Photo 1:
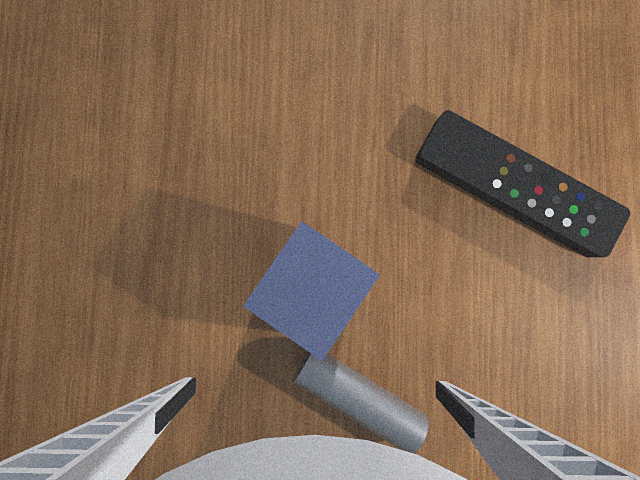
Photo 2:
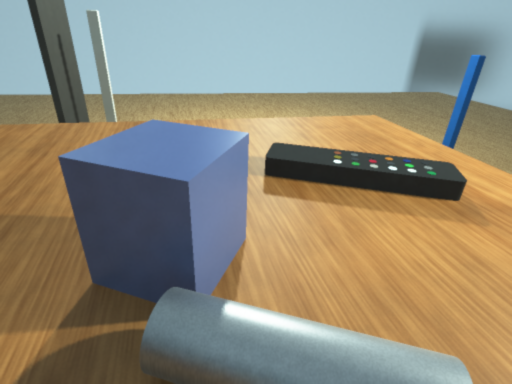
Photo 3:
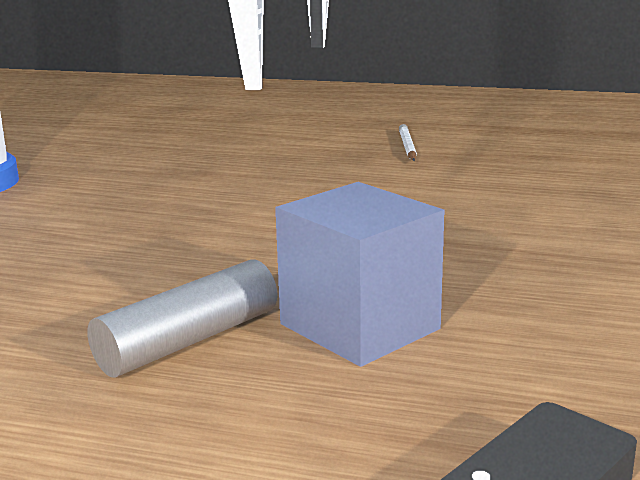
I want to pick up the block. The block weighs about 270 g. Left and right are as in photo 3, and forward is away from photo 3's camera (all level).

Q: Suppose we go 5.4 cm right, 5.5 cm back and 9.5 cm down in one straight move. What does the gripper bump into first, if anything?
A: The block
